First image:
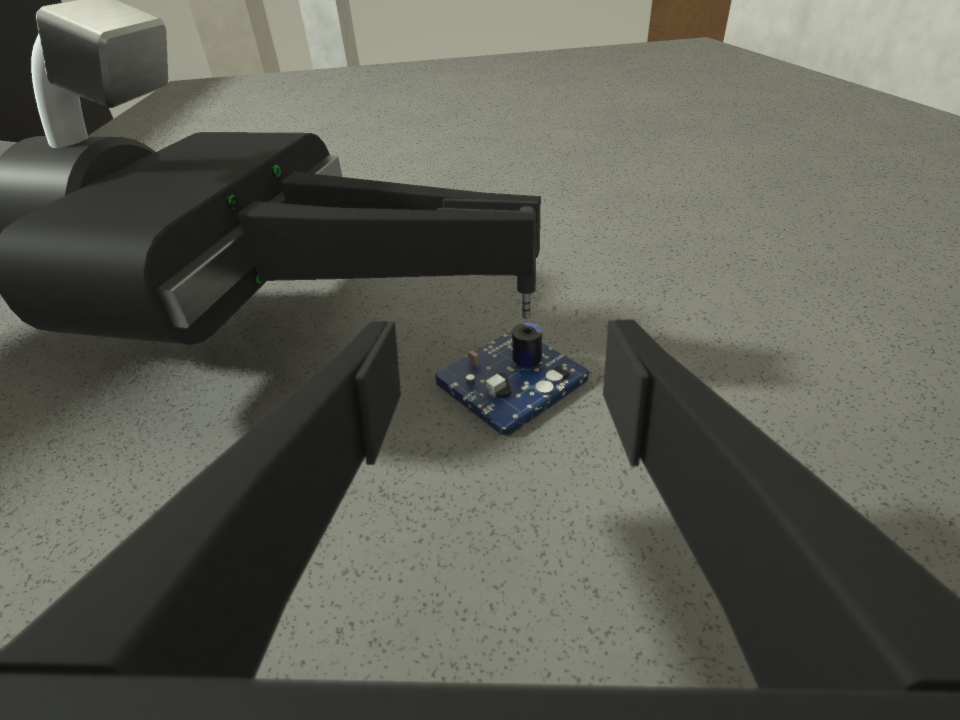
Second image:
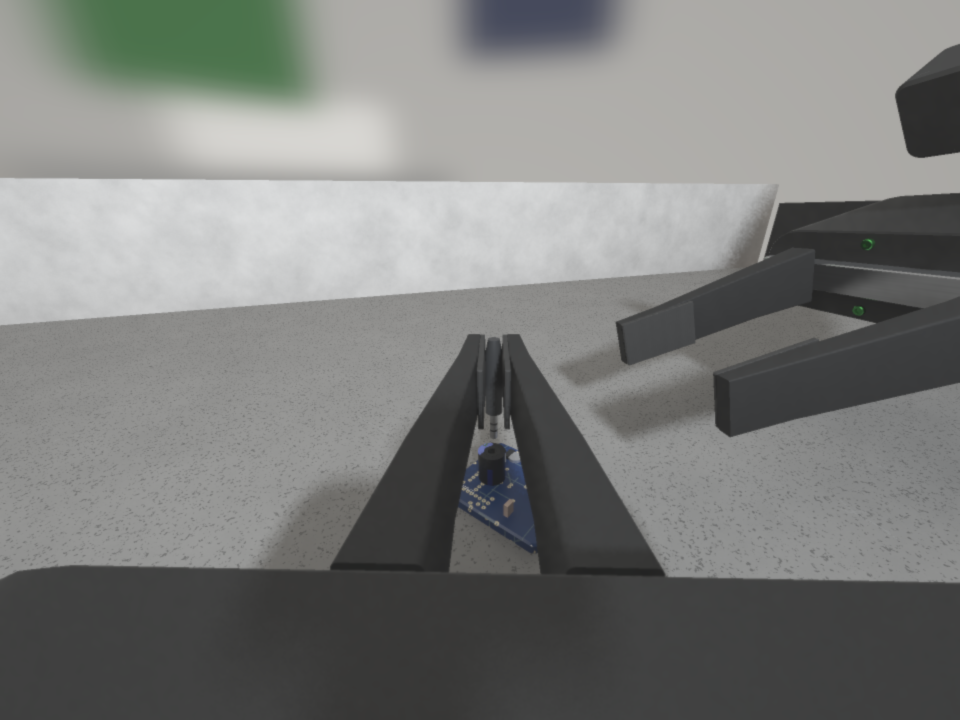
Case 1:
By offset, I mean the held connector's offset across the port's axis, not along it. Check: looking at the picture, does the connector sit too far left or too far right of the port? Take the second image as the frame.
Too far right
